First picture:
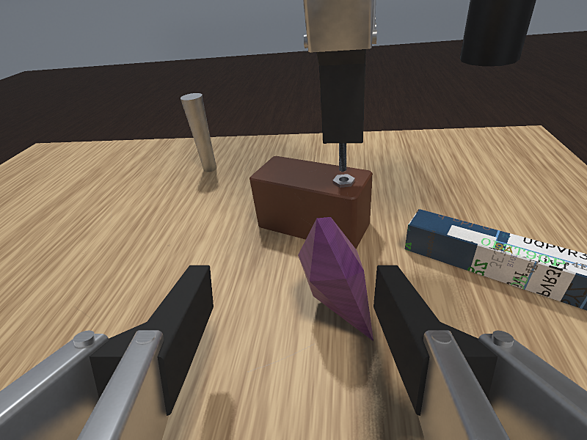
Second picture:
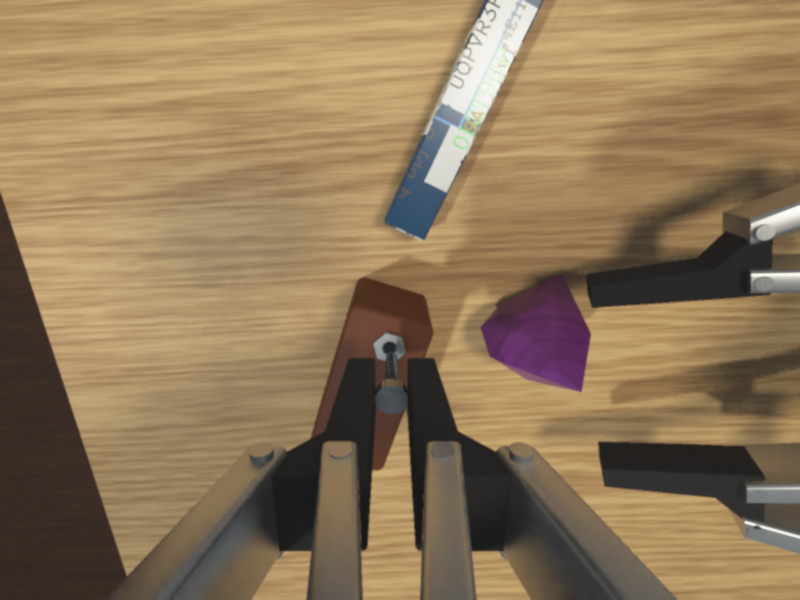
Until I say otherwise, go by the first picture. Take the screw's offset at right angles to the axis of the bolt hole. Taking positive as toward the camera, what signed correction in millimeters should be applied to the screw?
-1 mm
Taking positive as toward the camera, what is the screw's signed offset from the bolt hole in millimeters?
+1 mm
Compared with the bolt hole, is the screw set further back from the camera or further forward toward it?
Further forward
